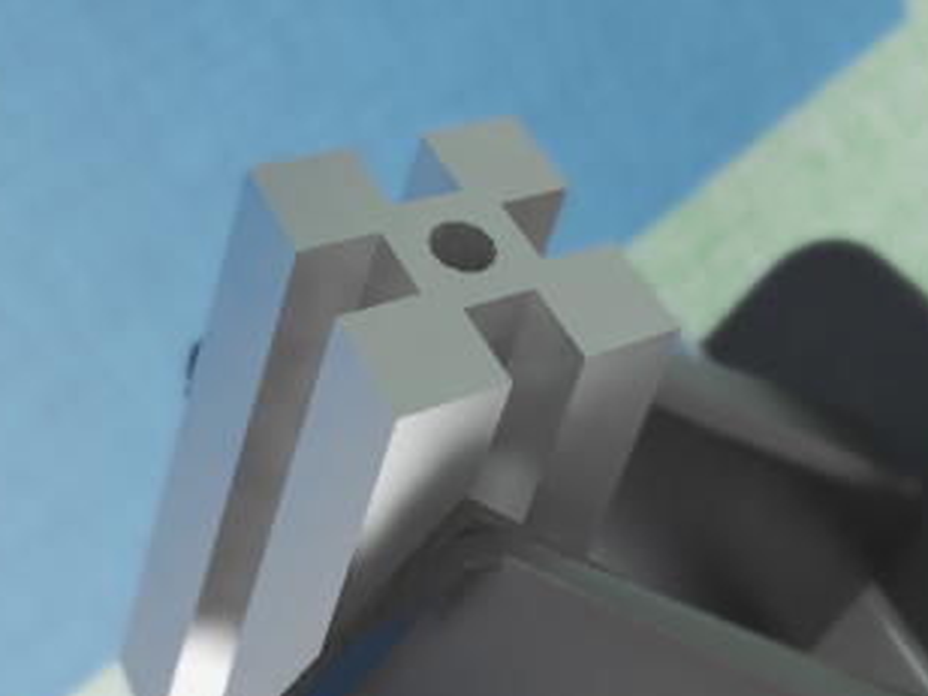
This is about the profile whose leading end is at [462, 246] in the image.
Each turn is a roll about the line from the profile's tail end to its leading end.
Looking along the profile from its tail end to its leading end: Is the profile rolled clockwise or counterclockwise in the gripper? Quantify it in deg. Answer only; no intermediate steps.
10° clockwise
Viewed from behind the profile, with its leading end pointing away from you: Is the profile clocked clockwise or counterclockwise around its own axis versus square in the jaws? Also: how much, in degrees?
10° clockwise
